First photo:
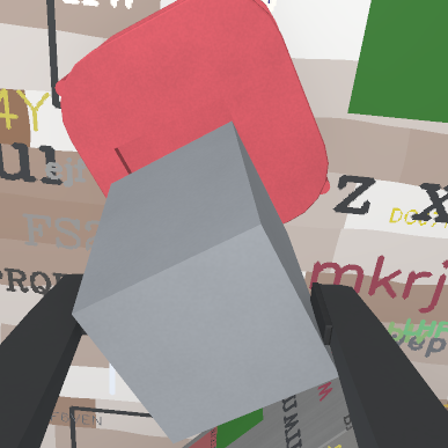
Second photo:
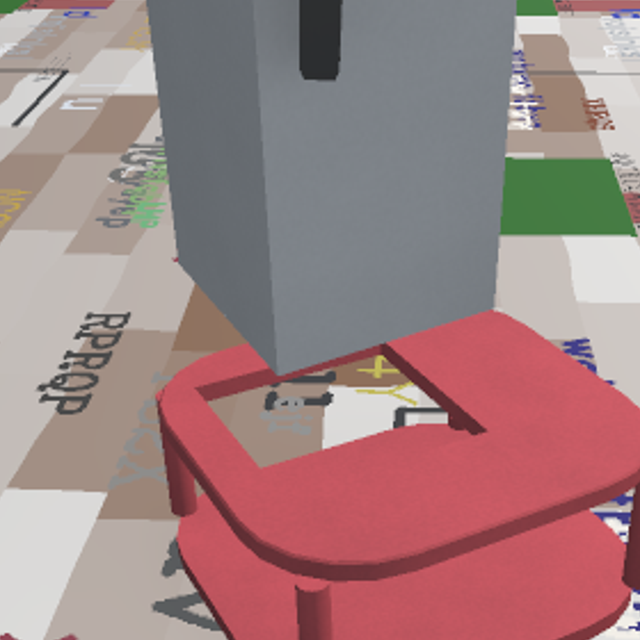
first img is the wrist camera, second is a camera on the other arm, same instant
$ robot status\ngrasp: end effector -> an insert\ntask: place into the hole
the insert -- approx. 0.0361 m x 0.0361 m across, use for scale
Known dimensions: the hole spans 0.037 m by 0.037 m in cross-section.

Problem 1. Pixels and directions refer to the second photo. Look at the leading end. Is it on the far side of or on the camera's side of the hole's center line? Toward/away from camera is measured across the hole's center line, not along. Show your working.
The second photo: leading end at (332, 285), hole at (336, 408)
The first photo: leading end at (201, 209), hole at (194, 176)
Let g be the gap along the axis, d the offset away from the second photo's camera, and s the offset to the right in the second photo
s ≈ -0.1 mm
In the second photo it looks 19.2 mm out along the axis: 0.85 g + 0.52 d = 19.2
In the first photo it looks 3.7 mm across the axis (right is positive): -0.98 d - 0.19 s = 3.7
Solving: g = 24.9 mm, d = -3.8 mm
So: Camera's side
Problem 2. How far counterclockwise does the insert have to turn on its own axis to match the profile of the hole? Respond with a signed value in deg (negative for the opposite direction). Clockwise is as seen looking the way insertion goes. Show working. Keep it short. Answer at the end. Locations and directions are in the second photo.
Across its leading end, its midline runs from (224, 316) to (431, 257)
Matched to the hole, that would run from (223, 314) to (432, 258)
So it's rolled about 1° counterclockwise
So: -1
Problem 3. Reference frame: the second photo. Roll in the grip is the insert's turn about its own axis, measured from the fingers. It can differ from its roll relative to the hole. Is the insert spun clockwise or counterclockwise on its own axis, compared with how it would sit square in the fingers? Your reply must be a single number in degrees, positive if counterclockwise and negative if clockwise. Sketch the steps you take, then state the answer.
Across its leading end, its midline runs from (224, 316) to (431, 257)
Square in the fingers, that would run from (215, 285) to (448, 285)
So it's rolled about 29° counterclockwise
So: 29
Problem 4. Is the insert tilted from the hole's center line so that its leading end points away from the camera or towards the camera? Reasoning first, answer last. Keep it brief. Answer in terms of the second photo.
If it were straight, the insert would be seen about 65° from end-on
It's seen about 60° from end-on
Its rear end leans 65 - 60 = 5° towards the camera, so its leading end points away from the camera
So: Away
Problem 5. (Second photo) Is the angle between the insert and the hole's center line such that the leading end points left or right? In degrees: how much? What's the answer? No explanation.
0°
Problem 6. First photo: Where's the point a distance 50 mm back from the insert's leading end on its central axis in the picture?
(209, 310)
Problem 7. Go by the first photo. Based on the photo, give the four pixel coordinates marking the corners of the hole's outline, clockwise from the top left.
(114, 148), (222, 96), (272, 203), (170, 245)
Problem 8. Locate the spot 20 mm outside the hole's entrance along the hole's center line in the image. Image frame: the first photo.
(189, 202)
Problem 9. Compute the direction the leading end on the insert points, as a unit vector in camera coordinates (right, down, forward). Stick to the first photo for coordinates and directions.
[-0.04, -0.50, 0.86]
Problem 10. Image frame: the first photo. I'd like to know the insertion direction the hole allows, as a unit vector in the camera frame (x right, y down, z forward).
[0.05, -0.51, 0.86]
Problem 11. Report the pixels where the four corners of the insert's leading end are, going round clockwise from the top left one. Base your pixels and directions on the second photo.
(178, 263), (375, 212), (494, 308), (277, 376)
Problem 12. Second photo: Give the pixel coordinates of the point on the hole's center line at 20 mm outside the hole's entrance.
(333, 302)
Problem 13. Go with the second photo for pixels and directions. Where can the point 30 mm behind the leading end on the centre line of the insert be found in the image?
(326, 97)
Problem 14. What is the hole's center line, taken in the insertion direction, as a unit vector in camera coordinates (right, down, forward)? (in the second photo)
[0.01, 0.83, 0.56]
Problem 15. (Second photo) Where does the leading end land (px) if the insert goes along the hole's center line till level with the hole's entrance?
(337, 420)
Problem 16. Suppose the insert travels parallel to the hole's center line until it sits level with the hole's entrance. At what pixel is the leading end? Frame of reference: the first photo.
(206, 176)
